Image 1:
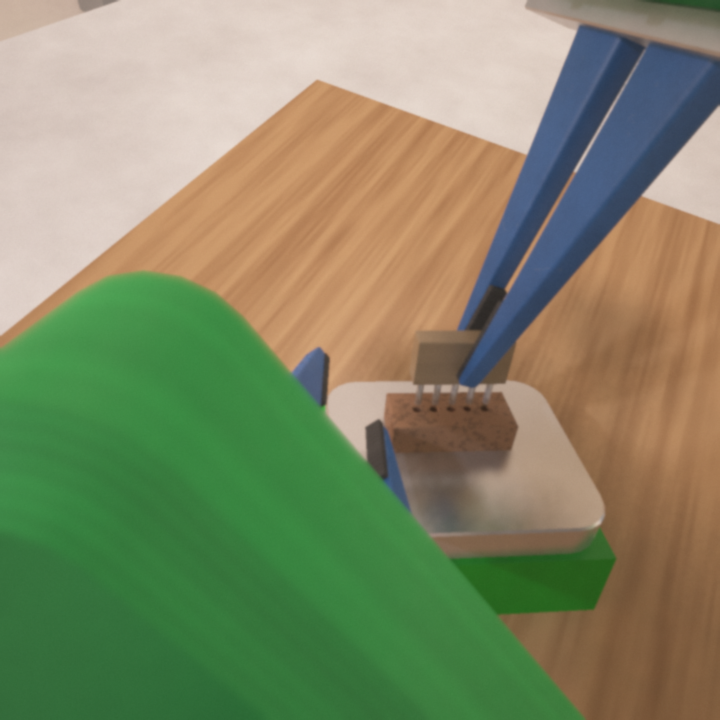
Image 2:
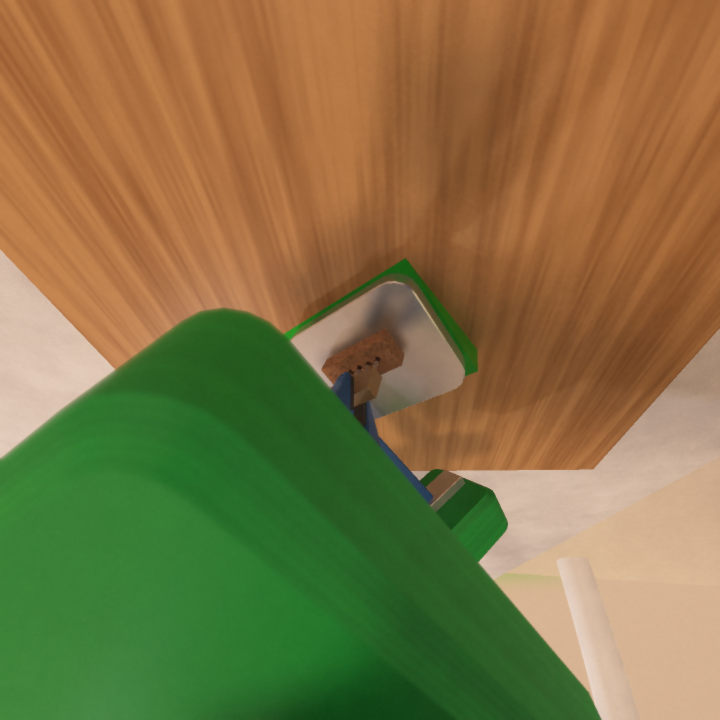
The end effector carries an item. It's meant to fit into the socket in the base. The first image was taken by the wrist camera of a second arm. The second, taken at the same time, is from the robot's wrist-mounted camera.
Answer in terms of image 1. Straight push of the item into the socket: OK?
Yes. It's lined up and straight, so guide it straight in.
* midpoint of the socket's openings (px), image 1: [450, 408]
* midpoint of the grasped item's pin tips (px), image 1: [451, 402]
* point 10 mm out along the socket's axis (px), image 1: [456, 381]
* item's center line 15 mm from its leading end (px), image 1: [460, 361]
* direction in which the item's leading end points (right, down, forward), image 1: [-0.05, 0.81, 0.58]
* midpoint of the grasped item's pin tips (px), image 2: [358, 371]
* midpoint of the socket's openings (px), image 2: [359, 368]
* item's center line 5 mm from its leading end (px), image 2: [356, 377]
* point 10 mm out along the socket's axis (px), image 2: [354, 381]
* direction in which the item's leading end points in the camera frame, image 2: [0.23, -0.56, 0.79]
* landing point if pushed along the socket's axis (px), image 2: [359, 368]
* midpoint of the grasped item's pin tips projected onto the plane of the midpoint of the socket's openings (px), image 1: [450, 408]
